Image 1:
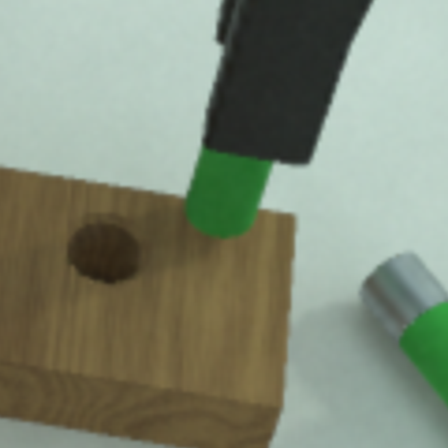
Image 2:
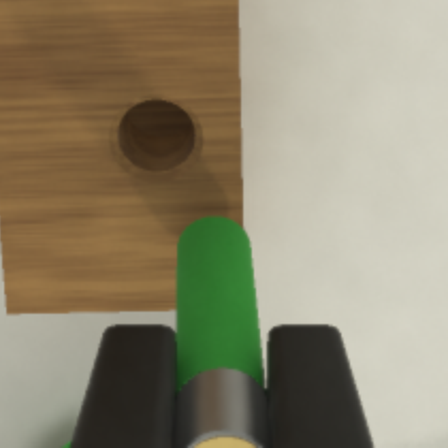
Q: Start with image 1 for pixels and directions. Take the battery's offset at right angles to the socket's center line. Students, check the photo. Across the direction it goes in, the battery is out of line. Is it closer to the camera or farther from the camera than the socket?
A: Farther
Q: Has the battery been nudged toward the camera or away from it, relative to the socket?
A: Away from it
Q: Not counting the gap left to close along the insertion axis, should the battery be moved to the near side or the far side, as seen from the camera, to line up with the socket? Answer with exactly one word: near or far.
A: near
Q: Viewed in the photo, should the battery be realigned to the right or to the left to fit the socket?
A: Left
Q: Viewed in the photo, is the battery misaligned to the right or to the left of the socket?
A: Right
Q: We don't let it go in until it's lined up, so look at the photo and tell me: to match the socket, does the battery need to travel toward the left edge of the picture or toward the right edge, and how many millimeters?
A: Toward the left edge, 14 mm
